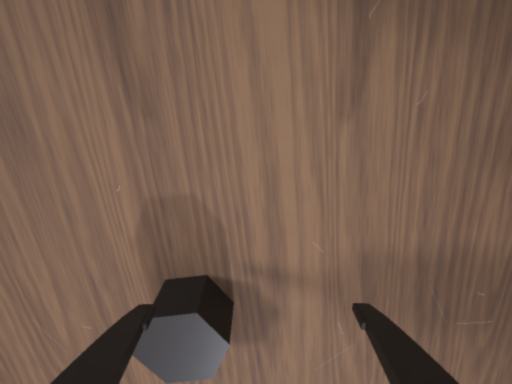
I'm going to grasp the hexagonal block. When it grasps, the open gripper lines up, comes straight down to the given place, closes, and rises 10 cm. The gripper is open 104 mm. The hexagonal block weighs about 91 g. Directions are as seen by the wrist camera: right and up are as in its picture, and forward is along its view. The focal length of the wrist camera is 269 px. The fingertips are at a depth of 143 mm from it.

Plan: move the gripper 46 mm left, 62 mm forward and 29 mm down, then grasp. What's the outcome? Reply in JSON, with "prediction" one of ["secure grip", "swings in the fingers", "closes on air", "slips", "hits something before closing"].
{"prediction": "secure grip"}

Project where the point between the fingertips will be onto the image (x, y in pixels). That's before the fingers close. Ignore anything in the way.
(194, 309)

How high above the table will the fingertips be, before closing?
4 mm

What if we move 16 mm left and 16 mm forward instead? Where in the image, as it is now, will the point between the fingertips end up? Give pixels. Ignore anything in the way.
(226, 294)
